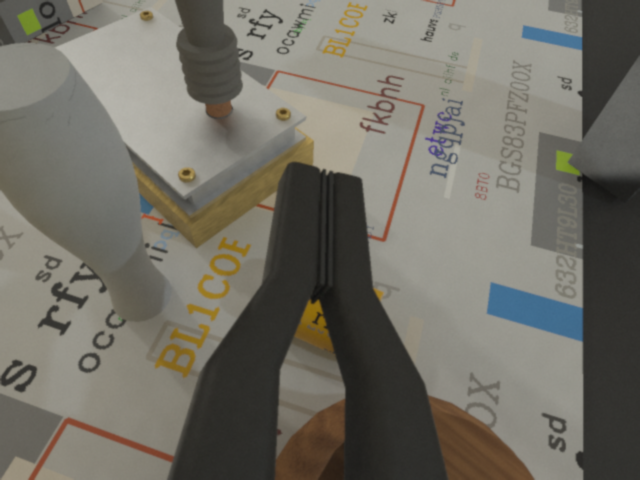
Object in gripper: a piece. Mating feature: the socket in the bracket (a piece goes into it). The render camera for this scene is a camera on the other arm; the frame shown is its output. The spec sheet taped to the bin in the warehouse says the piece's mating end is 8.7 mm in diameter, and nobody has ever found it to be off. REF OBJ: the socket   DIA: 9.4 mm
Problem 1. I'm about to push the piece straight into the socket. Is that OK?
Yes. It's lined up and straight, so push it straight in.
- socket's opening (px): (219, 109)
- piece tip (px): (219, 109)
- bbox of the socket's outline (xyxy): [205, 100, 233, 119]
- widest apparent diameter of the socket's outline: 28 px
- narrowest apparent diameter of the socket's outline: 18 px
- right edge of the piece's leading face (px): (231, 107)
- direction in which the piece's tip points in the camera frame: [-0.03, 0.57, 0.82]
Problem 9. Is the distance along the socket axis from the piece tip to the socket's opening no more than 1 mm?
yes
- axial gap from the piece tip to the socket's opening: 0.2 mm
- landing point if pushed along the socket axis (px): (219, 109)
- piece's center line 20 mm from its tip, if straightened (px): (209, 57)
